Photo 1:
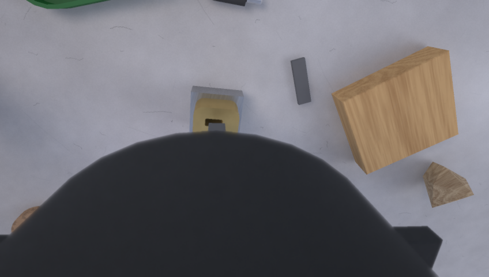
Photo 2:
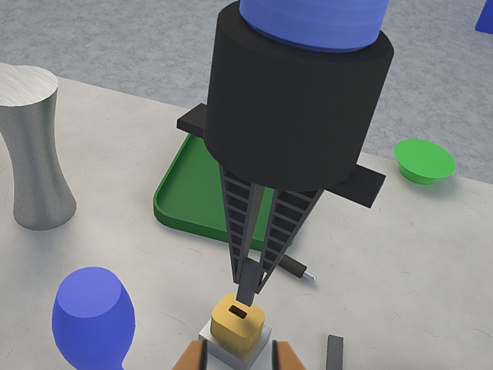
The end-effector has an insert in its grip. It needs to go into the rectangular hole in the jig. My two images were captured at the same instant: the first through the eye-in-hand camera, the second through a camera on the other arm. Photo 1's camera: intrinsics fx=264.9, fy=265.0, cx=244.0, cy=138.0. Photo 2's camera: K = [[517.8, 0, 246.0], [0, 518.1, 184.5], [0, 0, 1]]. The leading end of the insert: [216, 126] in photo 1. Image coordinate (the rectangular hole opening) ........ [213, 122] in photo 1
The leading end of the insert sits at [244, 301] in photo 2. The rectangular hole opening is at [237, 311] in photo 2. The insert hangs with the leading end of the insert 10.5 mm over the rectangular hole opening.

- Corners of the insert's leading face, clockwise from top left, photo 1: [208, 122], [225, 123], [225, 129], [208, 129]
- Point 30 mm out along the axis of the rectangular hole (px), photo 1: [213, 143]
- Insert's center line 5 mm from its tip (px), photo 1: [216, 128]
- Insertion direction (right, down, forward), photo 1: [-0.09, -0.45, 0.89]
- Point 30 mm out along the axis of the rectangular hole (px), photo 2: [242, 284]
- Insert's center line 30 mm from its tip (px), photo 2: [251, 269]
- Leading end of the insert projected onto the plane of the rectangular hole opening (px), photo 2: [242, 310]
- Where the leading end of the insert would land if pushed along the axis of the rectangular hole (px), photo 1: [216, 119]
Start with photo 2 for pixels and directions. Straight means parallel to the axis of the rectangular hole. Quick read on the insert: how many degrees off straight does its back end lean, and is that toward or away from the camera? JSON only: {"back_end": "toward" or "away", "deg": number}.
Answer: {"back_end": "away", "deg": 6}
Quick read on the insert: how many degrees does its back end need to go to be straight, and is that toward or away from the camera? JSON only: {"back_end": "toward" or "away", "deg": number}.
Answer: {"back_end": "toward", "deg": 6}
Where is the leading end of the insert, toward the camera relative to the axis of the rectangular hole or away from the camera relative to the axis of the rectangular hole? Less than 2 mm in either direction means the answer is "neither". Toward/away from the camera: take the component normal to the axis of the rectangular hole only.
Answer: neither
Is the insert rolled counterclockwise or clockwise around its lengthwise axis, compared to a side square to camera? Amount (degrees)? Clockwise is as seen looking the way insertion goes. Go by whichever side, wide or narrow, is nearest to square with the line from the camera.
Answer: Clockwise, 17°
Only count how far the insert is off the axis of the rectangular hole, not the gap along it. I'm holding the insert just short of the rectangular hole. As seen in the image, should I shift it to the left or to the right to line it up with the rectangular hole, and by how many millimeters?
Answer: To the left, 3 mm
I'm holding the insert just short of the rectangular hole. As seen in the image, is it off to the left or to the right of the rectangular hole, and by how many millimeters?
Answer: To the right, 3 mm
